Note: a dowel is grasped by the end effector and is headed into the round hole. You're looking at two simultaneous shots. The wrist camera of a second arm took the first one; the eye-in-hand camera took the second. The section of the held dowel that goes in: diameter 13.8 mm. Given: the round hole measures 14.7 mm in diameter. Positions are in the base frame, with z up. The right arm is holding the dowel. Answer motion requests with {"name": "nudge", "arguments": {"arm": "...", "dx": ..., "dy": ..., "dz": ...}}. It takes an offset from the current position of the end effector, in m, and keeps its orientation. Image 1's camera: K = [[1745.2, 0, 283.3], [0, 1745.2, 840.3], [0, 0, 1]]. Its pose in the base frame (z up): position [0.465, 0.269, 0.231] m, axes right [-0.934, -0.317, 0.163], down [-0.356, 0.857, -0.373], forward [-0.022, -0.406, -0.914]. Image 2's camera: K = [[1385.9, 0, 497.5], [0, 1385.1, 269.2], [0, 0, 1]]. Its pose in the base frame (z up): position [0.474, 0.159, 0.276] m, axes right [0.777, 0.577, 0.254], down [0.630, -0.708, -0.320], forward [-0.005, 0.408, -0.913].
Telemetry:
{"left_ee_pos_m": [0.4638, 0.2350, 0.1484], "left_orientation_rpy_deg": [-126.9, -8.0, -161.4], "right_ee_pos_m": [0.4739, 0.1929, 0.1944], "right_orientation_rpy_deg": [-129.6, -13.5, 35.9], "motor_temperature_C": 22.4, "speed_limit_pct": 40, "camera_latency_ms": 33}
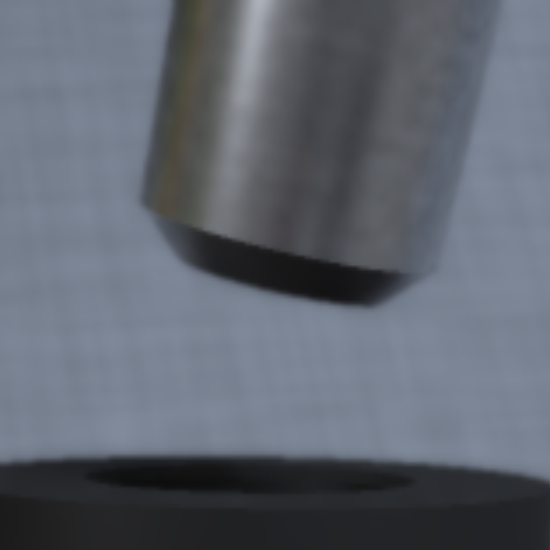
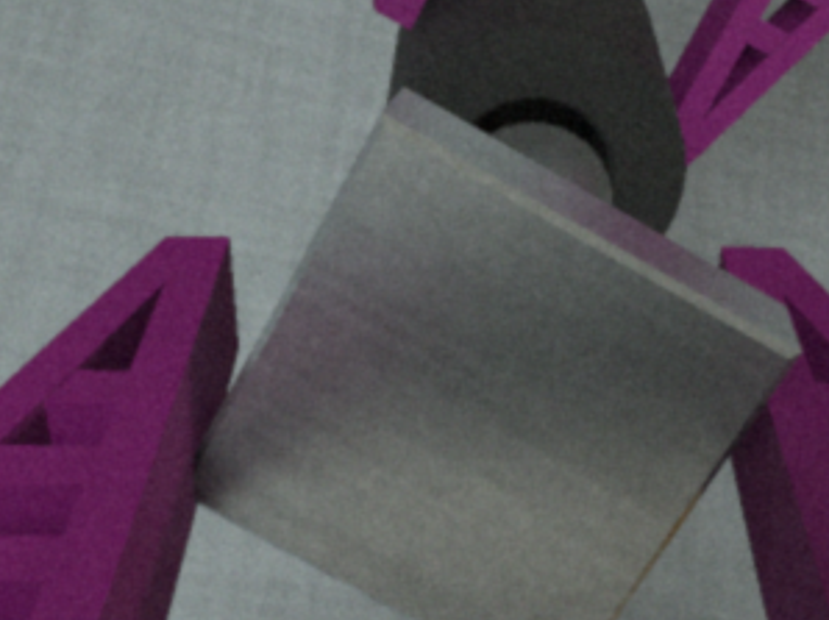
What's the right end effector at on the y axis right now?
0.1929
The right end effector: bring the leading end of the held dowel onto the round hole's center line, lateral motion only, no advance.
{"name": "nudge", "arguments": {"arm": "right", "dx": 0.0014, "dy": -0.0009, "dz": -0.0018}}
